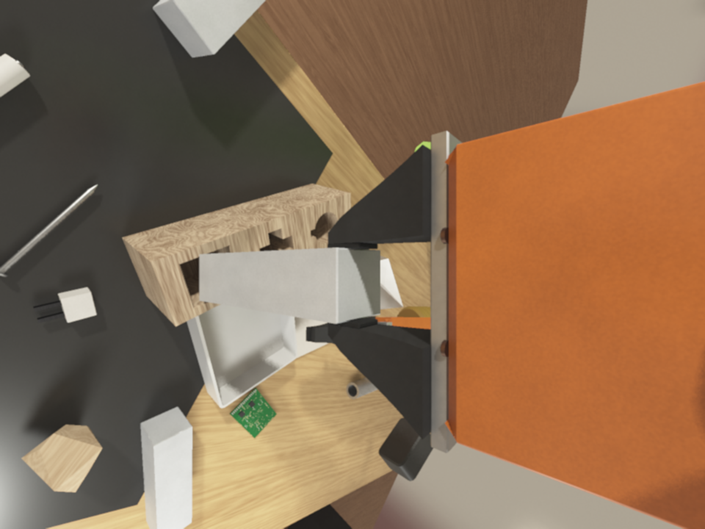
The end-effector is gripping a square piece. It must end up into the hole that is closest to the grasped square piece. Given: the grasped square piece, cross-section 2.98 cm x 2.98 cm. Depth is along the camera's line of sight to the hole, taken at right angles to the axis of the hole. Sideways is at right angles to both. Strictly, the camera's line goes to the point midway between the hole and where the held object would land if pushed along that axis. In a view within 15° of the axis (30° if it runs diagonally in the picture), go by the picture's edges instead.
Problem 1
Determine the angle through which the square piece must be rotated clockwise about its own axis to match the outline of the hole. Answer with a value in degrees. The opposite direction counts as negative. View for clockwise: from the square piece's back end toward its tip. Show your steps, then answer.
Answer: Across its tip, its midline runs from [221, 297] to [221, 255]
Matched to the hole, that would run from [229, 295] to [213, 257]
So it's rolled about 23° clockwise
Final answer: -23

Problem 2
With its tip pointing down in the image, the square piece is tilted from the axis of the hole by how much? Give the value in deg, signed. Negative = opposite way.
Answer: +14

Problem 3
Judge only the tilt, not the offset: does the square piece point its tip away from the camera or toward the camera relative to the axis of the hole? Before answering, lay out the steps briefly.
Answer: Tip at [221, 276]
50 mm back along its center line: [263, 278]
If it were straight, that would be at [264, 305]
The difference has a component of 13.4 px toward the camera
At about 1.29 px/mm, that's 13.4 / 1.29 = 10.4 mm
Its back end leans asin(10.4 / 50) = 12° that way, so its tip points away from the camera
Final answer: away

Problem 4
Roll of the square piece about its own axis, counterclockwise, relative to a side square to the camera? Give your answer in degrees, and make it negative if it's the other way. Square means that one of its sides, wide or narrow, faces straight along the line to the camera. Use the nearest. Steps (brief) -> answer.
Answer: Across its tip, its midline runs from [221, 297] to [221, 255]
Square to the camera, that would run from [219, 297] to [222, 255]
So it's rolled about 5° counterclockwise
Final answer: +5

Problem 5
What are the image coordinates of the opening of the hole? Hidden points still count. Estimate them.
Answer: [212, 276]

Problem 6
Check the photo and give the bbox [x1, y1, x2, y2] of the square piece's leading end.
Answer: [199, 255, 240, 299]

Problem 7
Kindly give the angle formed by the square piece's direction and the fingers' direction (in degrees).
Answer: 0°

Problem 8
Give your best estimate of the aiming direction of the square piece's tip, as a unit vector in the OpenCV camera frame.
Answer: [-0.76, 0.00, 0.65]

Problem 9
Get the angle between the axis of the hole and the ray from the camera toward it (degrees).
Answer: 34°

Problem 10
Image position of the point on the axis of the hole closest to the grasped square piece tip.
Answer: [215, 279]
